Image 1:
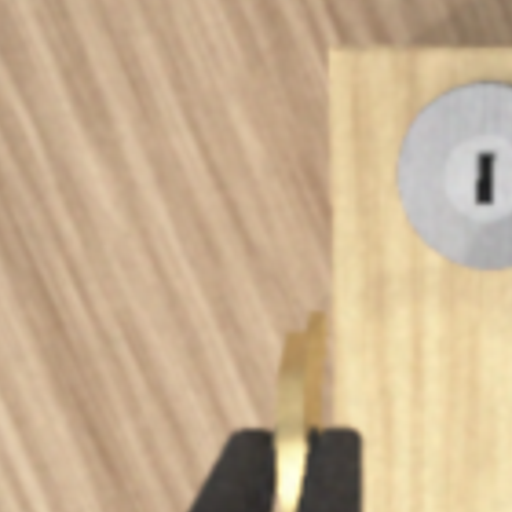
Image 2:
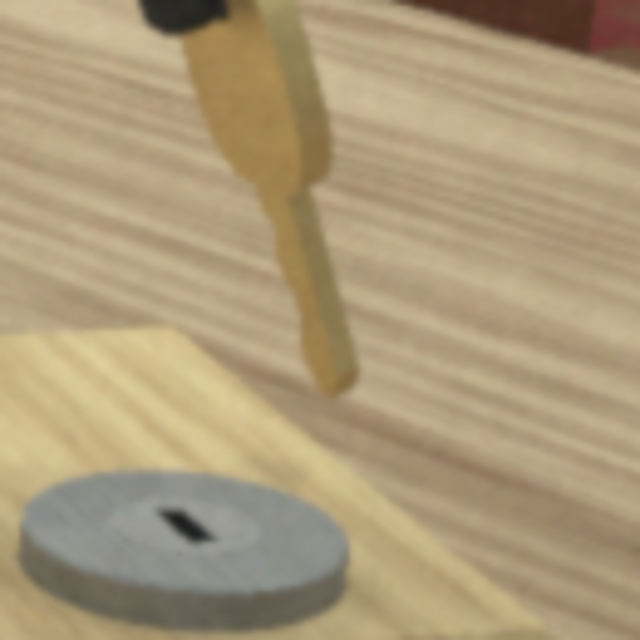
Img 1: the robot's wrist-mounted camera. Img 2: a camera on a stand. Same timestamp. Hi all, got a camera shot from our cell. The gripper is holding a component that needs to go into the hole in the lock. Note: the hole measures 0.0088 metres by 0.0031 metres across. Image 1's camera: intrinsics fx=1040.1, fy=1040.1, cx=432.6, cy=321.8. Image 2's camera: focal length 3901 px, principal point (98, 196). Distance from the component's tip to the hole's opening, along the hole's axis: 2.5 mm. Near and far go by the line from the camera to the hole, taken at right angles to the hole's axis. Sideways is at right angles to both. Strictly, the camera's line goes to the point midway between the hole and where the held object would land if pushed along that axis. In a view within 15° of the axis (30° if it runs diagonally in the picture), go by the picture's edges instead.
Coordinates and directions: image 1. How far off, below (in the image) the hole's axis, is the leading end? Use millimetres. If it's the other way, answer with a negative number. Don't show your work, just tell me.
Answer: 8.0
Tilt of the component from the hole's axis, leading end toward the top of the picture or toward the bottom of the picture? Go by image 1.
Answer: up
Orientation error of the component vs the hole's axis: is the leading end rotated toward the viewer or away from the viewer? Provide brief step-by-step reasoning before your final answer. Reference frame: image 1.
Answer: Leading end at (320, 326)
30 mm back along its center line: (305, 405)
If it were straight, that would be at (243, 375)
The difference has a component of 31.5 px toward the viewer
At about 5.61 px/mm, that's 31.5 / 5.61 = 5.6 mm
Its back end leans asin(5.6 / 30) = 11° that way, so its leading end points away from the viewer
Final answer: away
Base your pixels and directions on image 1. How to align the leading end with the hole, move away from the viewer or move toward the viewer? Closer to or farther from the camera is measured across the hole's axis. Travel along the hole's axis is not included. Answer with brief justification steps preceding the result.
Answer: Image 1: leading end at (320, 326), hole at (485, 178)
Image 2: leading end at (338, 391), hole at (186, 526)
Let g be the gap along the axis, d the offset away from image 1's camera, and s the offset downward in image 1
s ≈ 8.0 mm
In image 1 it looks 38.1 mm out along the axis: 0.27 g + 0.96 d - 0.08 s = 38.1
In image 2 it looks 15.6 mm out along the axis: 0.94 g + 0.3 d + 0.19 s = 15.6
Solving: g = 2.3 mm, d = 39.7 mm
Final answer: toward
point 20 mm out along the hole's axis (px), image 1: (452, 194)
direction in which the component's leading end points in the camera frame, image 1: [-0.02, -0.40, 0.92]
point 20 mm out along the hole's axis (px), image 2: (205, 329)
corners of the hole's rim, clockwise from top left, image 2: (153, 510), (182, 508), (219, 541), (189, 544)
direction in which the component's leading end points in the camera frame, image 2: [0.27, 0.93, 0.25]
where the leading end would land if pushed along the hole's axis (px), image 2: (336, 413)
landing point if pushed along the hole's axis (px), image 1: (325, 323)
